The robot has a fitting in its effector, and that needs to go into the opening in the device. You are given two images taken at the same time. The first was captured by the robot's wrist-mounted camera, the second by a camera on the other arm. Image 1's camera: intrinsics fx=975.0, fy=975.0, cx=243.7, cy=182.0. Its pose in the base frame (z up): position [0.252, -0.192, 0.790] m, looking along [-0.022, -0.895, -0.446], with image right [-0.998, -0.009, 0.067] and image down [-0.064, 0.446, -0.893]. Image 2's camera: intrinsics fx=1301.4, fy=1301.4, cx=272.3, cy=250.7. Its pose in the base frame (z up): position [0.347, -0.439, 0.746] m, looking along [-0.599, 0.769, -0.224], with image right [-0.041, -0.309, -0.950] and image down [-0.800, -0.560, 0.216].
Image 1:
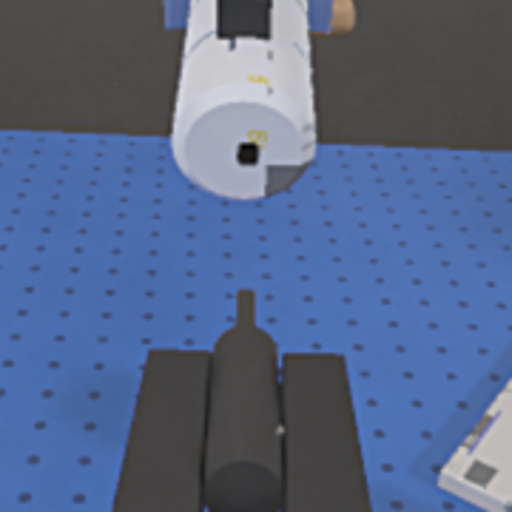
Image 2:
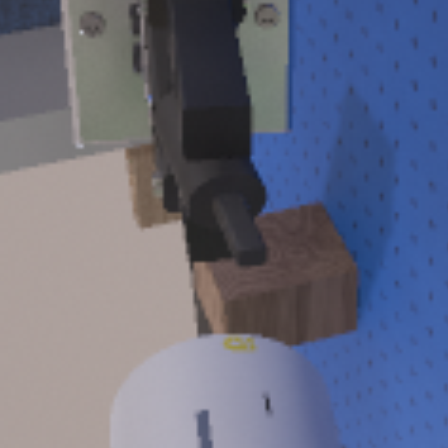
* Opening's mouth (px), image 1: (248, 154)
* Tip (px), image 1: (245, 299)
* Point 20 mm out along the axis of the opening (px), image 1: (245, 233)
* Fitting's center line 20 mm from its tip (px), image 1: (244, 391)
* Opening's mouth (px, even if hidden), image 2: (224, 410)
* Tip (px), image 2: (252, 257)
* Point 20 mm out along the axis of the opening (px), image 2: (208, 296)
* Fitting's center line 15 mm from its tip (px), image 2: (224, 194)
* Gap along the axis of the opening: 27.6 mm
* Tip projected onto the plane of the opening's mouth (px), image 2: (281, 407)
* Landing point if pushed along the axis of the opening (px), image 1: (249, 184)

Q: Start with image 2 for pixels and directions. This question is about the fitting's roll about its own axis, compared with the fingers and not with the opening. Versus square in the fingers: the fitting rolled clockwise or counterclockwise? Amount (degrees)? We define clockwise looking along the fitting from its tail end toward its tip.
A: 0°

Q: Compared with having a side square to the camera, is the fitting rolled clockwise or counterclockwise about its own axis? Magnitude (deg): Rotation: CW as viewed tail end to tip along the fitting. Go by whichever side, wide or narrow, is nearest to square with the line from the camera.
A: Hard to tell from this view: somewhere between 3° clockwise and 29° counterclockwise. I'd look again from closer, or from another side.

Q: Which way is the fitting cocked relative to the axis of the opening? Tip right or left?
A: Right

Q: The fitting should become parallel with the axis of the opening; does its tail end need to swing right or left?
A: Right

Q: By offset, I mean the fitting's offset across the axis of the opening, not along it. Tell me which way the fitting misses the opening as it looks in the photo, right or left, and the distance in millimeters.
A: Right, 6.2 millimeters

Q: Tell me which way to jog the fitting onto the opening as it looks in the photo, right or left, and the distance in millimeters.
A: Left, 6.2 millimeters
